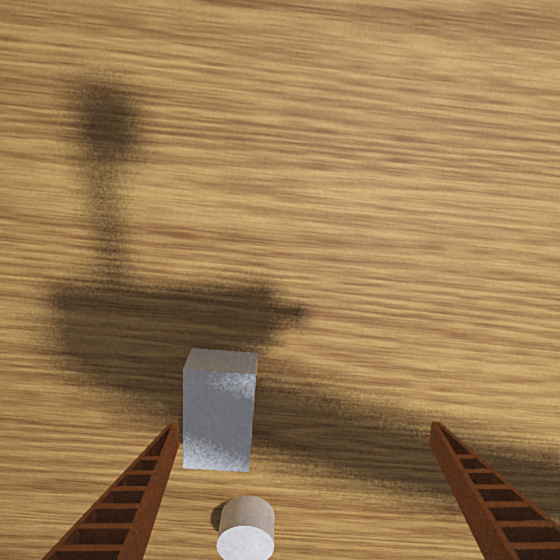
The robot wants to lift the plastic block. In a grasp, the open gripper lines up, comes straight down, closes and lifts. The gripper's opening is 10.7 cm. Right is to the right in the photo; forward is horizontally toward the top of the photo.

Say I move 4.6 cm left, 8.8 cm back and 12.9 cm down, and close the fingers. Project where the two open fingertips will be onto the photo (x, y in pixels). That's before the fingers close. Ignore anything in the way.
(171, 408) and (301, 407)

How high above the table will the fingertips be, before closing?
1.6 cm

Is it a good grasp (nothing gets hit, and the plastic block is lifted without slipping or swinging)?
Yes

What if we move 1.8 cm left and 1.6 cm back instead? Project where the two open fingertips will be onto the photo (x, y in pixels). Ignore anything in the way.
(139, 462) and (383, 461)

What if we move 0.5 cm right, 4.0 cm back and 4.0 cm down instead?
(211, 440) and (402, 439)

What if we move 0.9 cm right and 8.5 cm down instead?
(225, 338) and (393, 337)

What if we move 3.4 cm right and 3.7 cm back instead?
(259, 499) and (492, 497)

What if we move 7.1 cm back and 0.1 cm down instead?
(192, 549) and (409, 547)

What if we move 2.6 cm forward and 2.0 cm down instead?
(184, 355) and (421, 353)

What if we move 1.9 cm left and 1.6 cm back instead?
(138, 462) and (382, 461)

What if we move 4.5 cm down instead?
(199, 373) and (398, 372)
